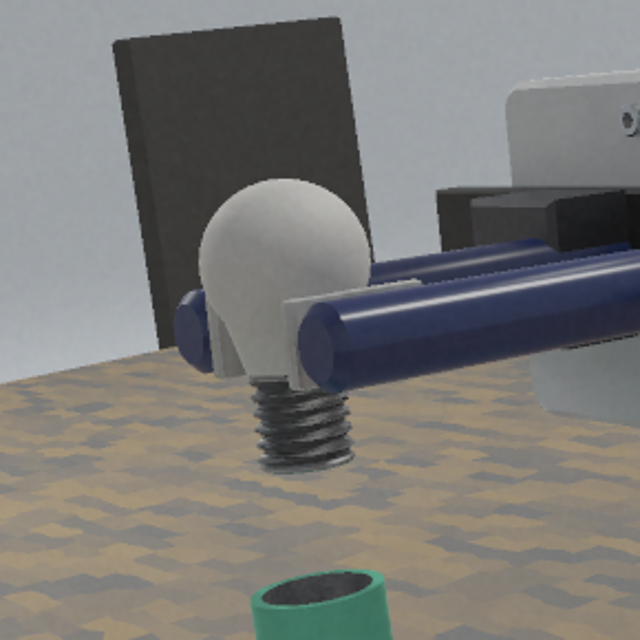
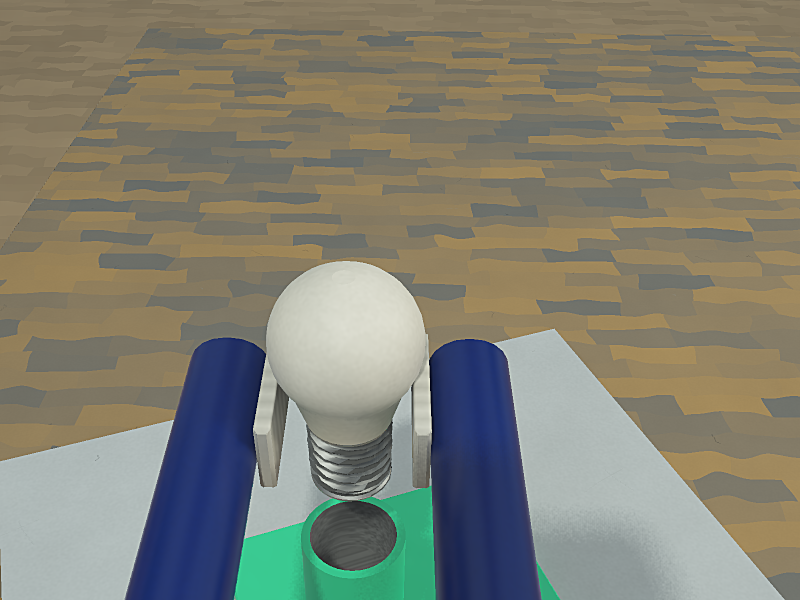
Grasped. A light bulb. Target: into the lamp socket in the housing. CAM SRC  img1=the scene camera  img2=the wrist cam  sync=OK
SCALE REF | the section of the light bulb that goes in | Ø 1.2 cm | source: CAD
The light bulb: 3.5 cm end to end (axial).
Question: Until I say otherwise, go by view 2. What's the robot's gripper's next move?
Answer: Shift the light bulb 0.1 cm farther from the camera. Then slide it straight in.
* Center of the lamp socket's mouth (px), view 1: (317, 588)
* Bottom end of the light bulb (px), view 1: (307, 464)
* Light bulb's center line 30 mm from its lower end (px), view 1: (280, 220)
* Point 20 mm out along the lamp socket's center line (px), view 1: (294, 429)
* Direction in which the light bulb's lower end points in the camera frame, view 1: [0.08, 0.99, 0.11]
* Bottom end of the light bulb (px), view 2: (351, 471)
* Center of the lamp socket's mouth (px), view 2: (353, 534)
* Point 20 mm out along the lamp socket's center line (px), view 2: (351, 443)
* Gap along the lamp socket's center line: 1.5 cm
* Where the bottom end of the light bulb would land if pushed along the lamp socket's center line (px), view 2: (352, 540)
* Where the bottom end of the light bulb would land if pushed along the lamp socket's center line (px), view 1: (325, 586)
